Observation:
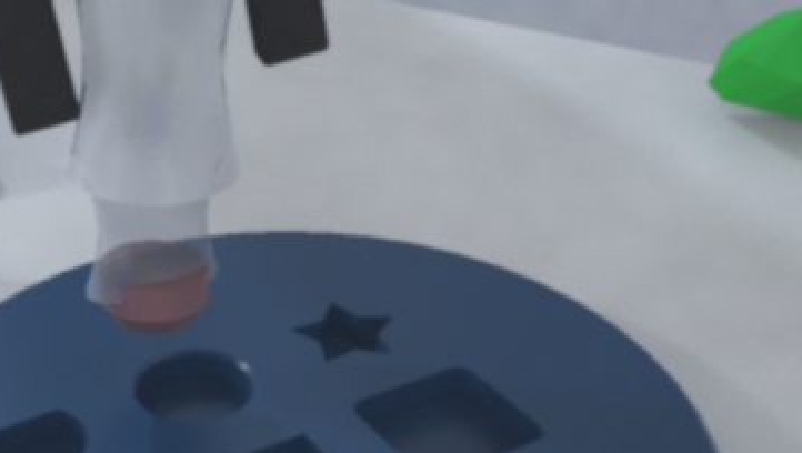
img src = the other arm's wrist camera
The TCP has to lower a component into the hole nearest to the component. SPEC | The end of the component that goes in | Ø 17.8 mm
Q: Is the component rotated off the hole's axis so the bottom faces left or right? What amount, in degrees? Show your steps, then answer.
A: Bottom at [152, 314]
50 mm back along its center line: [153, 16]
If it were straight, that would be at [140, 24]
The difference has a component of 13.7 px right
At about 6.86 px/mm, that's 13.7 / 6.86 = 2.0 mm
Its top leans asin(2.0 / 50) = 2° that way, so its bottom points left
So: Left, 2°
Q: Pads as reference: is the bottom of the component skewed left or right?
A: Left
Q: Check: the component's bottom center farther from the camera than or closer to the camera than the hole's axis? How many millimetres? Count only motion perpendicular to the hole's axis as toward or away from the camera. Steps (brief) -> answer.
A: Bottom at [152, 314], hole at [193, 384]
Gap along the axis ≈ 11.3 mm
Pushed straight in, it lands at [155, 370]
Its miss has a component of 15.3 px farther from the camera
Scale that way ≈ 3.45 px/mm
Offset = 15.3 / 3.45 = 4.4 mm
So: Farther, 4.4 mm
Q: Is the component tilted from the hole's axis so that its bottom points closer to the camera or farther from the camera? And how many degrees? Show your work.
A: If it were straight, the component would be seen about 57° from end-on
It's seen about 60° from end-on
Its top leans 60 - 57 = 3° farther from the camera, so its bottom points closer to the camera
So: Closer, 3°
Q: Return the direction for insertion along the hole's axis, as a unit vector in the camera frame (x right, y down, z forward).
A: [0.03, 0.77, 0.64]
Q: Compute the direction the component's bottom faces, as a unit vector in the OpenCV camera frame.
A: [-0.01, 0.80, 0.59]
